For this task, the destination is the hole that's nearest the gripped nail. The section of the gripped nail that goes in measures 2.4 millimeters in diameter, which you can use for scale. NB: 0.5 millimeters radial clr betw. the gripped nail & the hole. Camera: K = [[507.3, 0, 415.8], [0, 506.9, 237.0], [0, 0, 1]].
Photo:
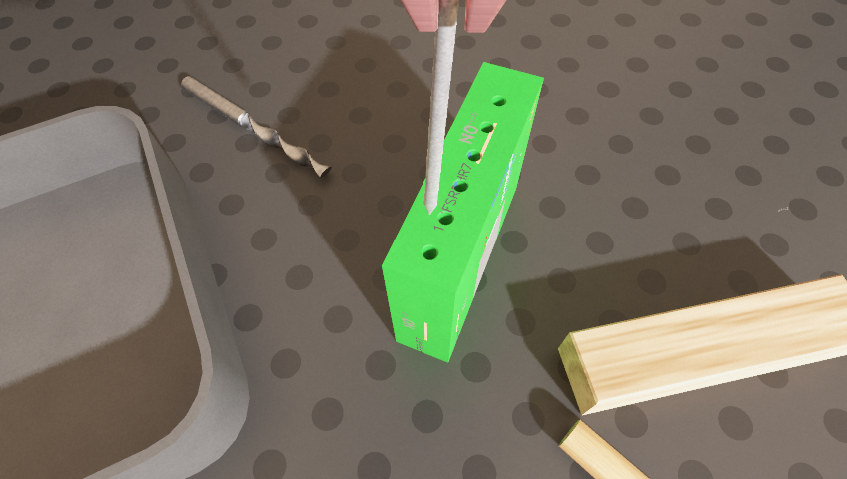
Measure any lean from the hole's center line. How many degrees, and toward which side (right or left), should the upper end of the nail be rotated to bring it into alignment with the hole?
3° to the left
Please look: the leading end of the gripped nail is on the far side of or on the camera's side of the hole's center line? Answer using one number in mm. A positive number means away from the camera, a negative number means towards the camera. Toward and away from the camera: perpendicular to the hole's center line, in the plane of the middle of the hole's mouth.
-1.0
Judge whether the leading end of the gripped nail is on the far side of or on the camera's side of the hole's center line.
camera's side
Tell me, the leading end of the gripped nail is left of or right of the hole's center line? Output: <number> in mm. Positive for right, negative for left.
0.0
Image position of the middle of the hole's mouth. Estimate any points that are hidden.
(429, 252)
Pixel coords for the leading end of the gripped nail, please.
(429, 213)
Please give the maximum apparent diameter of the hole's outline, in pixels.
15 px
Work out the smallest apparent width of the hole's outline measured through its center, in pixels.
13 px
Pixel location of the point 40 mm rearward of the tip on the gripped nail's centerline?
(445, 35)
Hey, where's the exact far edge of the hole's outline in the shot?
(429, 245)
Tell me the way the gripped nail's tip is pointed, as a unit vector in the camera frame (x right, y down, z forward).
[-0.02, 0.49, 0.87]
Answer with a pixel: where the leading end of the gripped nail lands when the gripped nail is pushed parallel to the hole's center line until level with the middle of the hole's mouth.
(429, 256)
